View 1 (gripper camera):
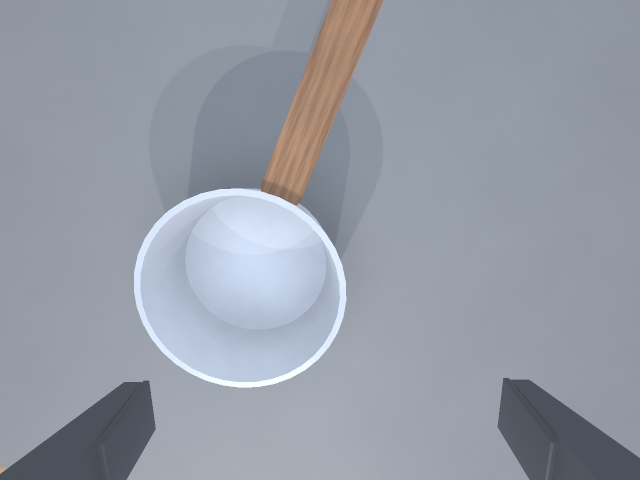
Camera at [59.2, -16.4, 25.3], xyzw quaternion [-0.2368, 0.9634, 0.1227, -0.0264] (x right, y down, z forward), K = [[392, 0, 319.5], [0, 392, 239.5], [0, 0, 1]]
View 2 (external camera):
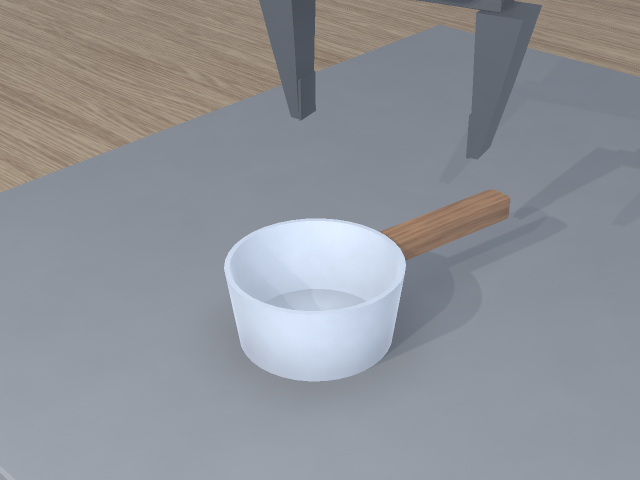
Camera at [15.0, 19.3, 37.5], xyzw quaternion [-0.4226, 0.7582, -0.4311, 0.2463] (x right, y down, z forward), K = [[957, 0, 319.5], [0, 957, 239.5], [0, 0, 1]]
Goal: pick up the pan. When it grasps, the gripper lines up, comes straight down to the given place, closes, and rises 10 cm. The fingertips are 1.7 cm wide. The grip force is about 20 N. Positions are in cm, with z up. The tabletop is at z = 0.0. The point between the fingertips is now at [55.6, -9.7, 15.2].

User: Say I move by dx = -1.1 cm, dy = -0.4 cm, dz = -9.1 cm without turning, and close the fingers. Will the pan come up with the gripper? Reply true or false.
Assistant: false
